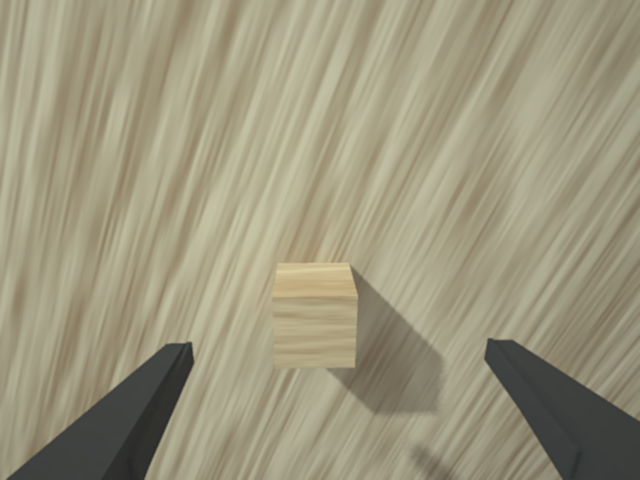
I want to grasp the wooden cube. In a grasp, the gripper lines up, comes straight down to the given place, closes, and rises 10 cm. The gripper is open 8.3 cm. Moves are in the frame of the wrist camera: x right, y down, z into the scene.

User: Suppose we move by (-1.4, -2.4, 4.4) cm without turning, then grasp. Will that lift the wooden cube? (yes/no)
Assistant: no

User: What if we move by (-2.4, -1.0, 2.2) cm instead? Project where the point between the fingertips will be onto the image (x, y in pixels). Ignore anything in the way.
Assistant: (267, 303)

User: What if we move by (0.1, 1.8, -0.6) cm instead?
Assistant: (347, 422)
